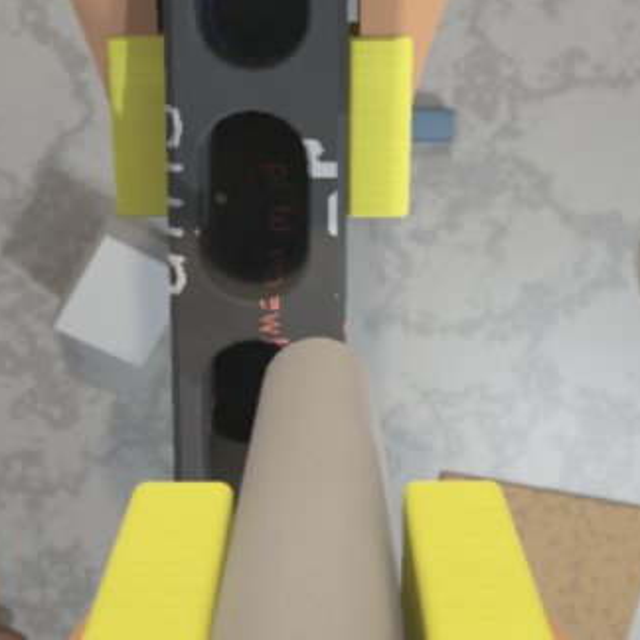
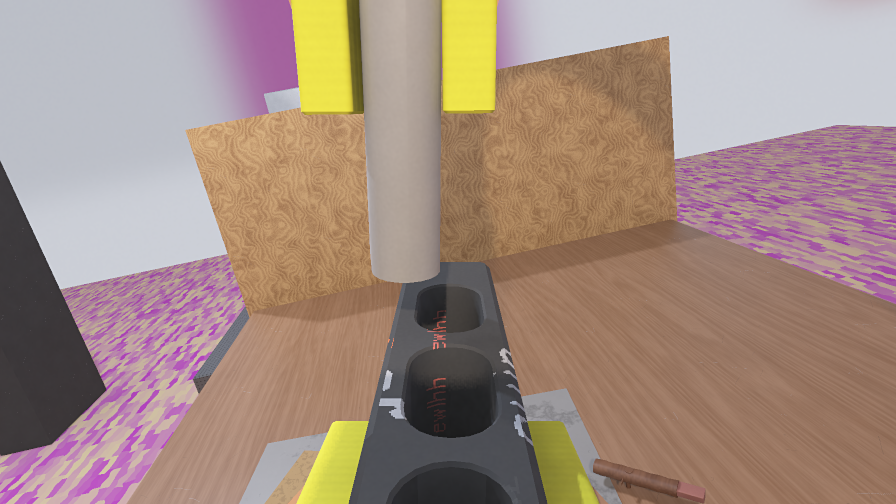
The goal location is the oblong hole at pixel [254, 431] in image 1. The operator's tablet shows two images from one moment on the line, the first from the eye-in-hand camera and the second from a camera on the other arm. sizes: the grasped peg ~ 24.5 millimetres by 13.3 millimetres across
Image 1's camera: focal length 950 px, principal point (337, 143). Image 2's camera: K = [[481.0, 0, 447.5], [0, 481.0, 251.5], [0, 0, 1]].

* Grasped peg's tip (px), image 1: (325, 433)
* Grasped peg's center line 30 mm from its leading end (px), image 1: (321, 575)
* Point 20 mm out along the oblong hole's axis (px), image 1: (241, 510)
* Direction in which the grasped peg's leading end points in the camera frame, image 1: [0.00, -0.12, 0.99]
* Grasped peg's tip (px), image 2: (403, 259)
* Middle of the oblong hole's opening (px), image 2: (450, 305)
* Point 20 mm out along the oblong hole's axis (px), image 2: (450, 219)
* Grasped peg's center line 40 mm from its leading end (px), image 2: (399, 49)
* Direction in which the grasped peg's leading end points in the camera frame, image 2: [-0.01, 0.94, 0.33]
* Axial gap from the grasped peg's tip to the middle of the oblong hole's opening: 12.9 mm
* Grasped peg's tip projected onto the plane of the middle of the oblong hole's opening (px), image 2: (405, 316)
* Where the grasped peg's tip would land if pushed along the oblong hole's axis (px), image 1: (326, 390)
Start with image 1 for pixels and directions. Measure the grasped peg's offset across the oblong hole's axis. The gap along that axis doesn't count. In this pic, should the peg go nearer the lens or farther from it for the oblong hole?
Farther
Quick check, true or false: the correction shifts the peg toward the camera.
False
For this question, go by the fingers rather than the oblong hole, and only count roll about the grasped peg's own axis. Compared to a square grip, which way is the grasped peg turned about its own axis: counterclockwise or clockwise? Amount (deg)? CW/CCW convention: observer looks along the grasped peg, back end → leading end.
Counterclockwise, 10°
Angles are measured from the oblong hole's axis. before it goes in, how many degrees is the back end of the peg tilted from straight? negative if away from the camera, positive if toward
+2°
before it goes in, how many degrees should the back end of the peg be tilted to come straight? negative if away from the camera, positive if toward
-2°
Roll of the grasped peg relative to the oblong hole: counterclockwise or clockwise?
Counterclockwise
